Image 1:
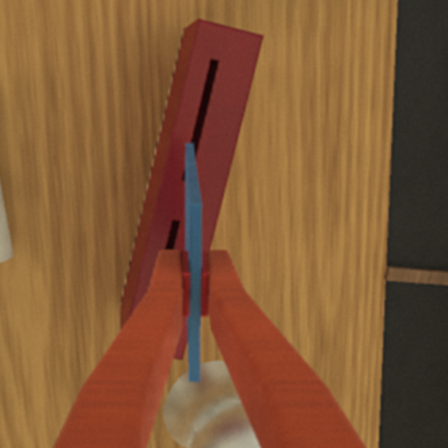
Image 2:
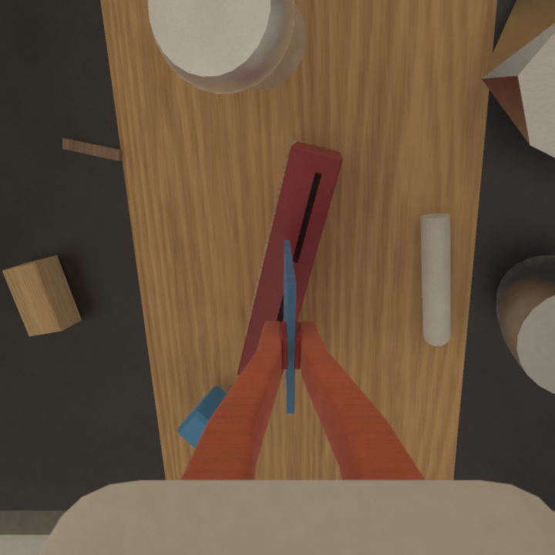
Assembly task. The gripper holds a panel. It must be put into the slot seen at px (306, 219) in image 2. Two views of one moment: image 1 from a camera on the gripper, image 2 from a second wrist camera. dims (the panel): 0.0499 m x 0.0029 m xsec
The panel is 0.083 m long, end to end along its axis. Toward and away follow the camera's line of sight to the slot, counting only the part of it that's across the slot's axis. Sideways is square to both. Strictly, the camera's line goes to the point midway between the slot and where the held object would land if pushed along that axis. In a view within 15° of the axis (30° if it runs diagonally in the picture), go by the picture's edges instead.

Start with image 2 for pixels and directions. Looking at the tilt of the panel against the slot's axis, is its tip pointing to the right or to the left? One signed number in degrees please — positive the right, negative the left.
-5
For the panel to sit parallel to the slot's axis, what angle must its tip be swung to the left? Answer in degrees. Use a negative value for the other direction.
-5
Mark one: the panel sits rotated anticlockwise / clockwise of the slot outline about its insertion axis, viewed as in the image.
anticlockwise
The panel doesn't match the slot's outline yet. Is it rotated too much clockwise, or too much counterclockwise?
It's rotated too much counterclockwise.
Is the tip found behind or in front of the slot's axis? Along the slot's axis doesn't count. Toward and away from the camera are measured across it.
Behind
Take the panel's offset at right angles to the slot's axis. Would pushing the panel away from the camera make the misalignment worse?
Yes
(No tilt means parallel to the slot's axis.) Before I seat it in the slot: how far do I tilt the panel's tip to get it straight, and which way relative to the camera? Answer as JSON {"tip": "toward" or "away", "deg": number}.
{"tip": "toward", "deg": 6}
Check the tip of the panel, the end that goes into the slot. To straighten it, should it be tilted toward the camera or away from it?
Toward the camera
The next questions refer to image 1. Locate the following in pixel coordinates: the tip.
[188, 205]
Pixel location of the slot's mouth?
[162, 277]
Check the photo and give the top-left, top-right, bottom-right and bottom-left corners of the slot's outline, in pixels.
[172, 219], [180, 221], [153, 333], [145, 332]
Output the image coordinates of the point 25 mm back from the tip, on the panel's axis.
[190, 225]
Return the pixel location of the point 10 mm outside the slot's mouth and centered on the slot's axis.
[164, 285]
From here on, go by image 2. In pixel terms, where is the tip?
[286, 286]
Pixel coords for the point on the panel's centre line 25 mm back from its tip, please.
[287, 300]
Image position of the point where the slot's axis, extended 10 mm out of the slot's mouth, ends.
[305, 224]
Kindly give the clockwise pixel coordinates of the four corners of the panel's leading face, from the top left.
[283, 240], [289, 240], [288, 329], [283, 329]
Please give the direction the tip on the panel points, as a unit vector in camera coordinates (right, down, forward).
[0.00, -0.26, 0.97]
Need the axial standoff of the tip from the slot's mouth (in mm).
13.2 mm
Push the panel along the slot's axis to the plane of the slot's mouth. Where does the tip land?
[288, 277]
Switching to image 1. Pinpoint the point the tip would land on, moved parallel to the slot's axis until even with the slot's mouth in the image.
[184, 199]
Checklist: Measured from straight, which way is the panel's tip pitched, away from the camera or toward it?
The tip is pitched 3° toward the camera.
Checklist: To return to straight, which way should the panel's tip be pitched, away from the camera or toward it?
The tip should be pitched 3° away from the camera.
